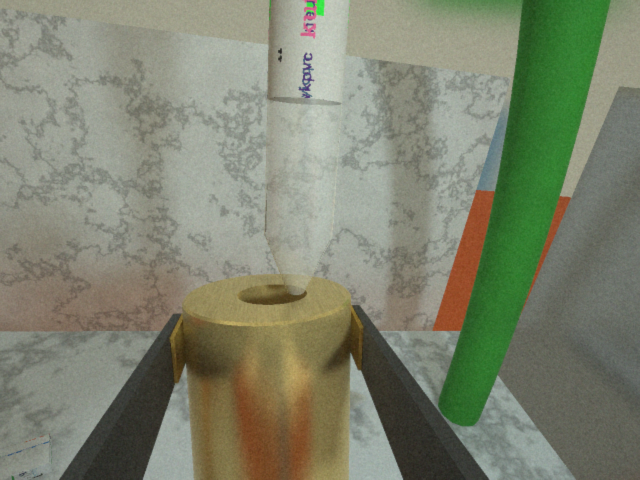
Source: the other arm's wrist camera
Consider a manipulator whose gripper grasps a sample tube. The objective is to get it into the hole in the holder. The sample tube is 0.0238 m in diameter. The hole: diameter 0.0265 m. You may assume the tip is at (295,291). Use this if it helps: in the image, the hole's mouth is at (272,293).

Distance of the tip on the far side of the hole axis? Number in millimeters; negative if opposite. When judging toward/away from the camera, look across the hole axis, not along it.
-5.6
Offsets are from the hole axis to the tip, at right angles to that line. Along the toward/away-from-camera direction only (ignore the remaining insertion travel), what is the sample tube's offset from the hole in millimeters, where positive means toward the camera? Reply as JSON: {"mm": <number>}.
{"mm": 5.6}
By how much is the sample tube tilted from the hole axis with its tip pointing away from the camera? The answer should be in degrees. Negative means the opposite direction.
6
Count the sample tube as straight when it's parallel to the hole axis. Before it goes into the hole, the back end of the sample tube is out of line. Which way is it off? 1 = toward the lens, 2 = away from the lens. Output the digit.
1
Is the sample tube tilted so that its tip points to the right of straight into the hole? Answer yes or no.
no
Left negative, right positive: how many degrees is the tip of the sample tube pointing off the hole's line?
-3°
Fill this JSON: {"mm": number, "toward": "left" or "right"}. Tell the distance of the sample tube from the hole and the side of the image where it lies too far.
{"mm": 8.7, "toward": "right"}
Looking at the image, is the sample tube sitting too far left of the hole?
No
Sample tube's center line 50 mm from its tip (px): (302,151)
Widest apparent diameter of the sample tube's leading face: 16 px
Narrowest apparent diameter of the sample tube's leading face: 6 px
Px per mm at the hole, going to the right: 2.6
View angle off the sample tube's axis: 67°
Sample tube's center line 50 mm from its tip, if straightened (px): (293,151)
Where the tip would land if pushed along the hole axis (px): (295,297)
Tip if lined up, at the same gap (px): (272,288)
